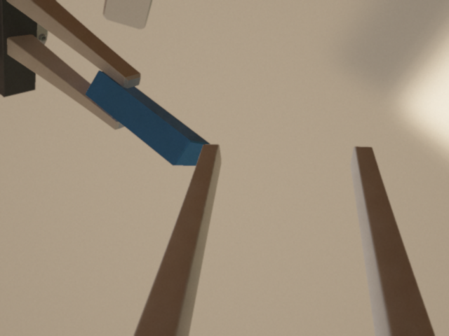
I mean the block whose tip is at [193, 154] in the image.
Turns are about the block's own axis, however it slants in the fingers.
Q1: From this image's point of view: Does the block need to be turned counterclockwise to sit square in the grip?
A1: Yes
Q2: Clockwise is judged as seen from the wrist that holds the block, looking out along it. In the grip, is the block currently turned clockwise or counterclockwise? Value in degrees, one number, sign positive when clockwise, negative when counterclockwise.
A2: -28
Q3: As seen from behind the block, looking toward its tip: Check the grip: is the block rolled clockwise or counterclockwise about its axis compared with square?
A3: Counterclockwise
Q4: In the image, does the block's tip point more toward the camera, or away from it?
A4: Toward
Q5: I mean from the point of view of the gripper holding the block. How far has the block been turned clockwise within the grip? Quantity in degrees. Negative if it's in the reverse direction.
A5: -28
